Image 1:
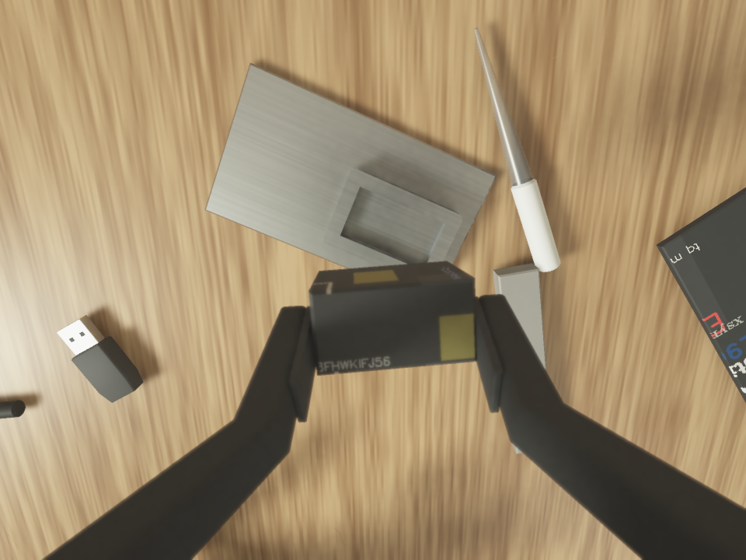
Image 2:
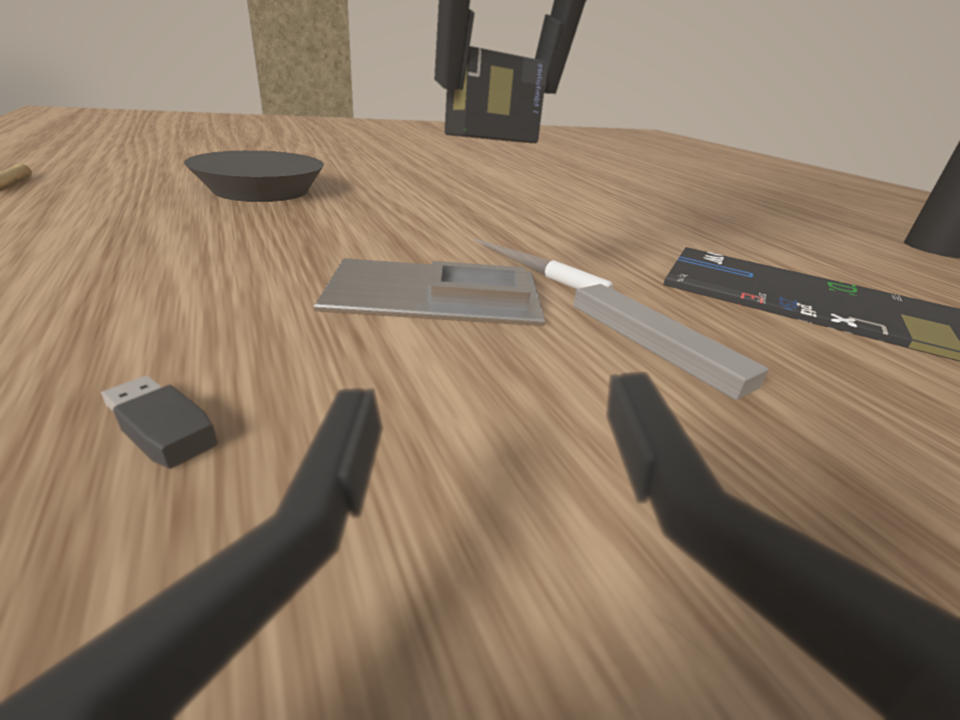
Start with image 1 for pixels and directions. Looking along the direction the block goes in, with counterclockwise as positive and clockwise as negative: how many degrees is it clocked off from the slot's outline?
27°
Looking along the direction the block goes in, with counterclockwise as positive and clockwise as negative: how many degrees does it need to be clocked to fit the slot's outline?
-27°
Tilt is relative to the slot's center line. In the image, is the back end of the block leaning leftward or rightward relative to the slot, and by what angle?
Rightward, 3°
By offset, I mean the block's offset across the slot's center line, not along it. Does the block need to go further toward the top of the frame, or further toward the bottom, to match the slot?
Further toward the top
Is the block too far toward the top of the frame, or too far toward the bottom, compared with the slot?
Too far toward the bottom
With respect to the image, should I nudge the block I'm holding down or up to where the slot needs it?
up
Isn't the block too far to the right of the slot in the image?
No
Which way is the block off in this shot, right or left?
It's off to the left.
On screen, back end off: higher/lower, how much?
Higher, 7°
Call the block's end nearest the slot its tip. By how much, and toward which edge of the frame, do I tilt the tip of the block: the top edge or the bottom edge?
7° toward the top edge
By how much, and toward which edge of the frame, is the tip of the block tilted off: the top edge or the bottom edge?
7° toward the bottom edge
